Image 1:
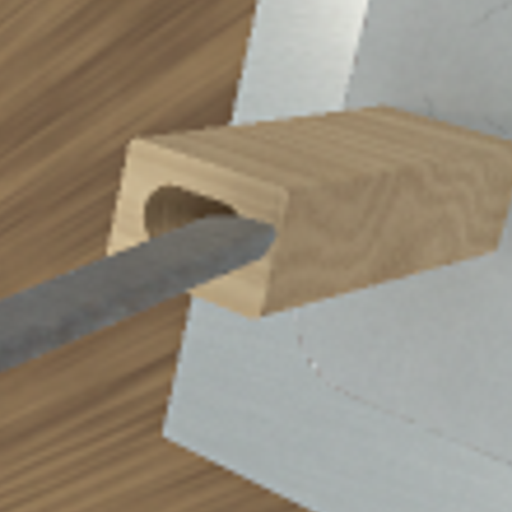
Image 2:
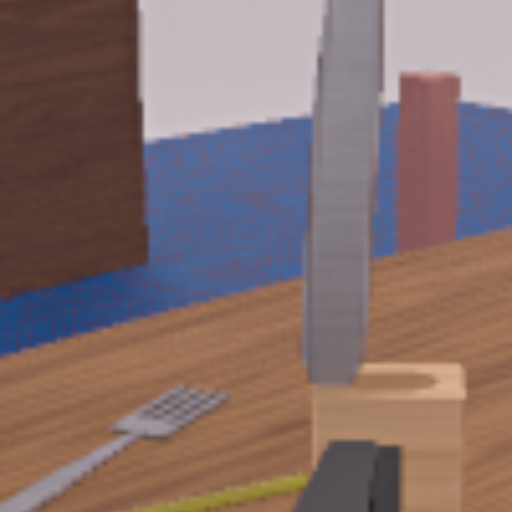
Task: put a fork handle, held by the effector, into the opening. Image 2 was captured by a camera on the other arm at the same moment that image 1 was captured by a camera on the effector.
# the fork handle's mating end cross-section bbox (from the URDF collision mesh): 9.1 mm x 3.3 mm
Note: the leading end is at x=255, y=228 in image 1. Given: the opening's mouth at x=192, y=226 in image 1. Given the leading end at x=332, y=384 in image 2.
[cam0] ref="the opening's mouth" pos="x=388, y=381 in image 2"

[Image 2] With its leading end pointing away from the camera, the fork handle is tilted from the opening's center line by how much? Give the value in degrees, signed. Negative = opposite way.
-10
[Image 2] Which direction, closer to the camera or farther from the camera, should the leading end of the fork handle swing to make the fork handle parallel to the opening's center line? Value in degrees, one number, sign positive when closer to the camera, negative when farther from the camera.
-10
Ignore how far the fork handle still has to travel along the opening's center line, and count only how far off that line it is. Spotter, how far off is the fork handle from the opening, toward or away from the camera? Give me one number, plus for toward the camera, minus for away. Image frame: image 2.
+2.2 mm
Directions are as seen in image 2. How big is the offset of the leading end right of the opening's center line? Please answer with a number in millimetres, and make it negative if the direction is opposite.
-7.8
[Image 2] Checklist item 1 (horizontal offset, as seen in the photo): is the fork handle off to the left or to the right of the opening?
Left
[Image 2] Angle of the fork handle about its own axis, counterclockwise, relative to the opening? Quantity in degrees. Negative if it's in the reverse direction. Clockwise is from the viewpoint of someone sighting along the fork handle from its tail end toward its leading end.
7
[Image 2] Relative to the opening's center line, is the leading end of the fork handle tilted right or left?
Left
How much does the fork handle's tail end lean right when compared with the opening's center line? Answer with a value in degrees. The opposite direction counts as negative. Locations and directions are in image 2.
3
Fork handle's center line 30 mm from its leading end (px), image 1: x=58, y=310
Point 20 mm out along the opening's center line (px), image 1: x=79, y=249
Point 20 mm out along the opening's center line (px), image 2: x=388, y=241
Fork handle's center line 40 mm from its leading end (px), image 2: x=348, y=91
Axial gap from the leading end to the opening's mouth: 0.4 mm
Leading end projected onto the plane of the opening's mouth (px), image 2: x=332, y=387
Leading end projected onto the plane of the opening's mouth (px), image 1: x=257, y=227
